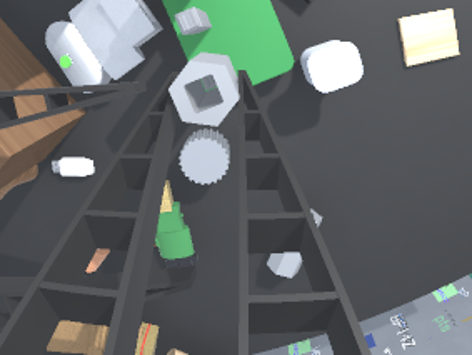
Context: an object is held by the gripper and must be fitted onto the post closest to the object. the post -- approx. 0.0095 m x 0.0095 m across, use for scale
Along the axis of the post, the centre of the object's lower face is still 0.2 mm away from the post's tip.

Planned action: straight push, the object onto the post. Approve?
Yes. It's lined up and straight, so slide it straight on.
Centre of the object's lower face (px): x=212, y=76
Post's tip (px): x=211, y=76
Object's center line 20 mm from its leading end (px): x=208, y=83
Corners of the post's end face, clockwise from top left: x=199, y=71, x=216, y=64, x=223, y=81, x=206, y=88
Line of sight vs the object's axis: 8°
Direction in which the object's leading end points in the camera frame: [0.09, -0.15, 0.99]
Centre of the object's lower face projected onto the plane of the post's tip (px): x=212, y=76
